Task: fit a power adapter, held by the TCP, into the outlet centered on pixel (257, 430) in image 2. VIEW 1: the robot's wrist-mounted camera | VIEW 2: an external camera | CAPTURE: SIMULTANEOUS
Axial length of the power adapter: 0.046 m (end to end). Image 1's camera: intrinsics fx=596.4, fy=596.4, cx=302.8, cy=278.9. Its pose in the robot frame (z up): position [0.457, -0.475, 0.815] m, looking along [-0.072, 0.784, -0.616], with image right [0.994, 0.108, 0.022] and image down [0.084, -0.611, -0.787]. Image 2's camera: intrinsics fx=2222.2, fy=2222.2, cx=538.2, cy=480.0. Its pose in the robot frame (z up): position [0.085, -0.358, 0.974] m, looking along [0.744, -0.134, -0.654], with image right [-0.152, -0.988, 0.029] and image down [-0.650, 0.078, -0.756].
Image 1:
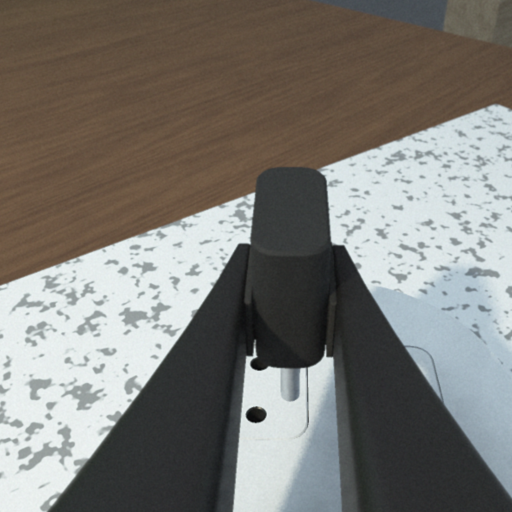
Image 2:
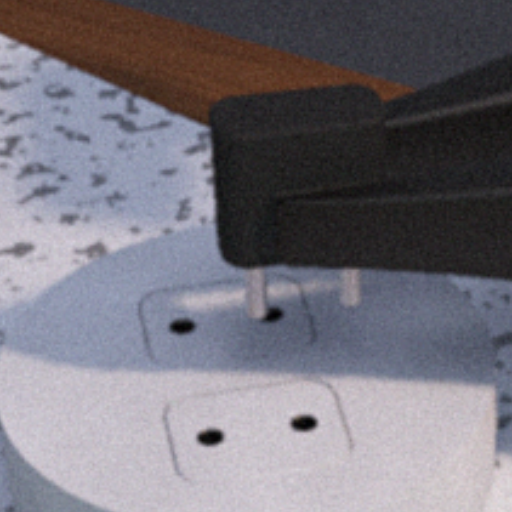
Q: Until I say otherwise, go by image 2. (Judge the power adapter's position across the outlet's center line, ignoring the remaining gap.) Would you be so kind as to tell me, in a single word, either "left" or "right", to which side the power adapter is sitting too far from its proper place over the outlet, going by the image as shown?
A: right

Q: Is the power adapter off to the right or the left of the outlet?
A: It's off to the right.

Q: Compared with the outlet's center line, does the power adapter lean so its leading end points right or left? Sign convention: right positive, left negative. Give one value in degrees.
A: -1

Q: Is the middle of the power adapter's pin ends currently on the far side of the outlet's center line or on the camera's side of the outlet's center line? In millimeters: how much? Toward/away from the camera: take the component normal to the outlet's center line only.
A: 10.8 mm to the far side

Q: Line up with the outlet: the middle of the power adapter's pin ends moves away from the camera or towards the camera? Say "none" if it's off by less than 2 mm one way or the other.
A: Towards

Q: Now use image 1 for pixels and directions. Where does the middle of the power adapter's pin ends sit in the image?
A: (290, 365)

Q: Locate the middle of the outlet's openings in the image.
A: (258, 388)

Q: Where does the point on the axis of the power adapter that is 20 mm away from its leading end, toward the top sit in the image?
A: (290, 304)

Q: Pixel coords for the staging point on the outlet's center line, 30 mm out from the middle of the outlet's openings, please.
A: (255, 307)

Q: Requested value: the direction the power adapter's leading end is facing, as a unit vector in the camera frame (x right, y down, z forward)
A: [-0.02, 0.78, 0.62]

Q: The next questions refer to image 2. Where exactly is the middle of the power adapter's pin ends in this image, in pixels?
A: (304, 307)

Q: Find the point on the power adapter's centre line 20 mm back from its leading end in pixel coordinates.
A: (301, 224)

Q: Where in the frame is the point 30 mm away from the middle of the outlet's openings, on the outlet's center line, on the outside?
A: (249, 310)

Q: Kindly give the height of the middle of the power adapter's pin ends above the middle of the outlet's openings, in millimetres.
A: 22.0

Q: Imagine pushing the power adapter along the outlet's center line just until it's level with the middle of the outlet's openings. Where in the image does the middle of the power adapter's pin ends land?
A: (308, 393)

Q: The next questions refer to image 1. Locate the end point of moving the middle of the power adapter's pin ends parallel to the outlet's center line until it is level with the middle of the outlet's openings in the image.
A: (289, 423)
